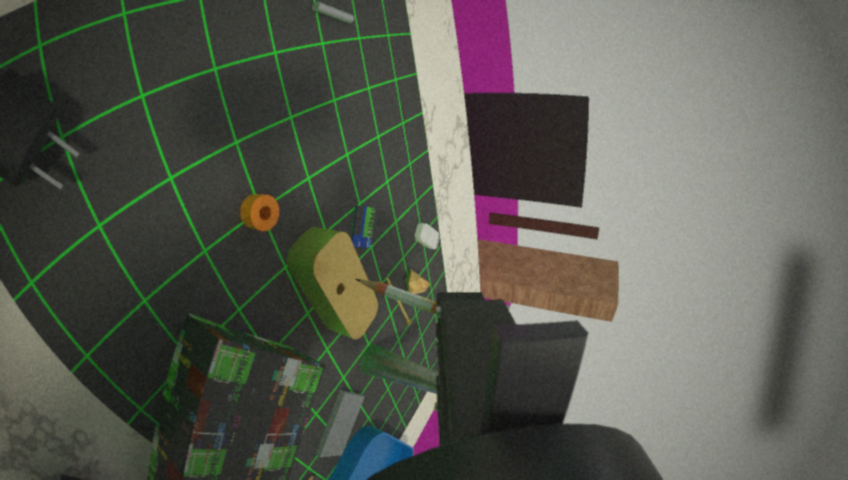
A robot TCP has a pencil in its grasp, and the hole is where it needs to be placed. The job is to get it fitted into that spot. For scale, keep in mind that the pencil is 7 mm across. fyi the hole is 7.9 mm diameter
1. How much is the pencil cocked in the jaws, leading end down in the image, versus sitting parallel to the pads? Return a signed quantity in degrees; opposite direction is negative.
-16

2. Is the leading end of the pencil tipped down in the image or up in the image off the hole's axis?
up

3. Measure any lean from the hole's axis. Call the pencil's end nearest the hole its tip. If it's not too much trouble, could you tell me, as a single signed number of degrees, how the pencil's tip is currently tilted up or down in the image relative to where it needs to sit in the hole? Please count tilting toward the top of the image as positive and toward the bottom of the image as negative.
+5°

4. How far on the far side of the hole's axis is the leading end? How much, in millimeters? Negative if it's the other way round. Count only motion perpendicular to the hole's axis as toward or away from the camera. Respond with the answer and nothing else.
-5

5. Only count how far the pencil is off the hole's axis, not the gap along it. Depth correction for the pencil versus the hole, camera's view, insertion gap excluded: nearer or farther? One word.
farther

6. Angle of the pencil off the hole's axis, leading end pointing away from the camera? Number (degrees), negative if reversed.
-22
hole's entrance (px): (340, 289)
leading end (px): (354, 278)
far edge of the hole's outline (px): (344, 290)
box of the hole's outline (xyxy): [336, 283, 344, 295]
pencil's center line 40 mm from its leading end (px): (417, 301)
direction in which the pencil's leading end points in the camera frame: [-0.94, -0.31, 0.10]
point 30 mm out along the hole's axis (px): (379, 300)
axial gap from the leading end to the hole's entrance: 12 mm
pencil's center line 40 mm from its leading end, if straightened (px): (412, 293)
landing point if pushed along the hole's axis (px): (340, 274)
